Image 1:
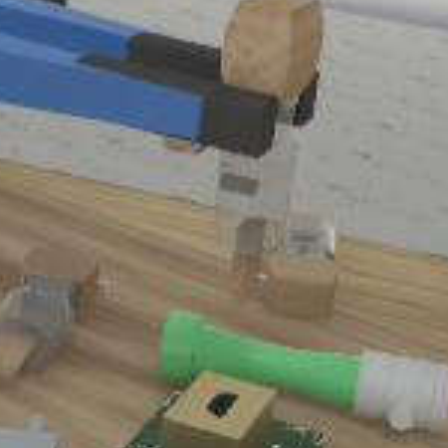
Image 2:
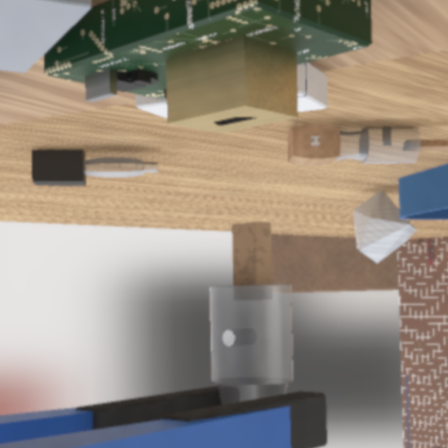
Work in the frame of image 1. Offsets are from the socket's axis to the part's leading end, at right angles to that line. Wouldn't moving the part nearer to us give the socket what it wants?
Yes
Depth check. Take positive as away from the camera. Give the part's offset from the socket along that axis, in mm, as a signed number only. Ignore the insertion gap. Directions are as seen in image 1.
+4.0
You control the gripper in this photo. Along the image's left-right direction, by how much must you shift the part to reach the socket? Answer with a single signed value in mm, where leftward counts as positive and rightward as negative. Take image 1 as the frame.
+1.0 mm
